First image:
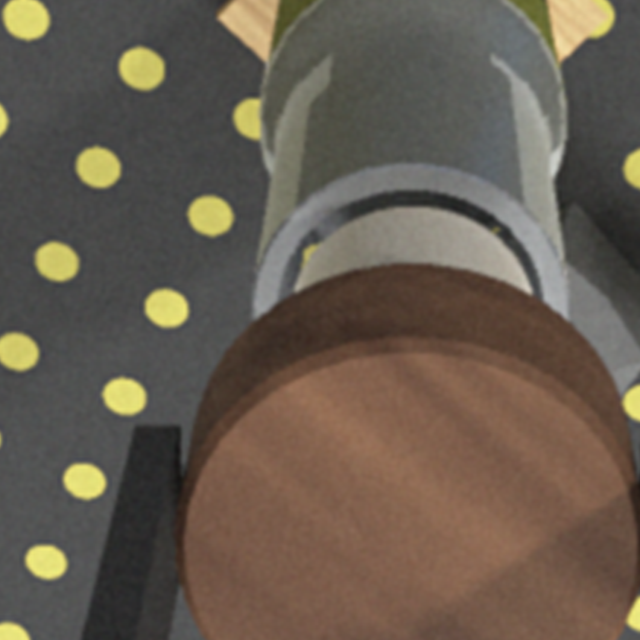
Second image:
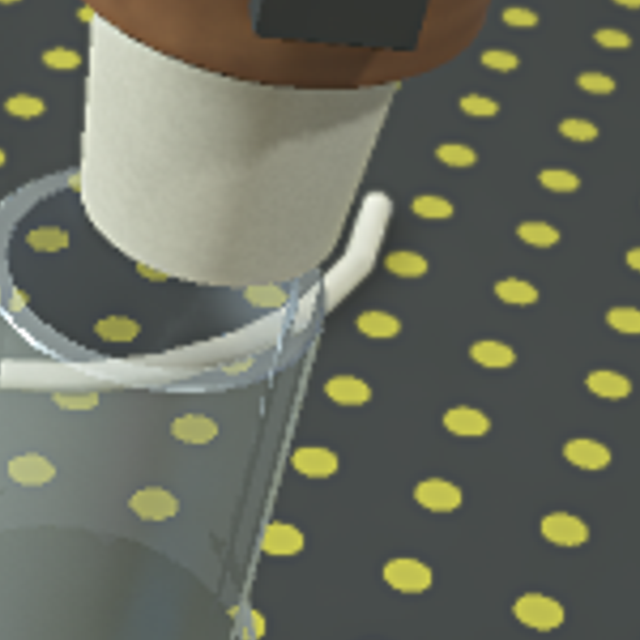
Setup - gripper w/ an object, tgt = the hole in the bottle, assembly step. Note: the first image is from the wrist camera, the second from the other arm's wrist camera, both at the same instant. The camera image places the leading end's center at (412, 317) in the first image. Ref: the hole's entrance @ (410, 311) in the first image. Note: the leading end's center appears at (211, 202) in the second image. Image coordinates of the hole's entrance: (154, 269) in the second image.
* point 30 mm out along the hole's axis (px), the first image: (409, 451)
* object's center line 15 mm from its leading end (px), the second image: (238, 80)
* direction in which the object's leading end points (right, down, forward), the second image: [-0.18, 0.74, 0.64]
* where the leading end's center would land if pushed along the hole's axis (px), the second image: (194, 274)
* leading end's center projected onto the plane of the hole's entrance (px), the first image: (412, 278)
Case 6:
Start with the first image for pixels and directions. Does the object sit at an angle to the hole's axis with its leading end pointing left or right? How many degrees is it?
0°
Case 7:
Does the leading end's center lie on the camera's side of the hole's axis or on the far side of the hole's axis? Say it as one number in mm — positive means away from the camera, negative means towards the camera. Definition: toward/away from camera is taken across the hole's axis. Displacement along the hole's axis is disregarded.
-4.3
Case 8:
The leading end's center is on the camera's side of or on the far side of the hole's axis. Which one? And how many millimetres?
4.3 mm to the camera's side
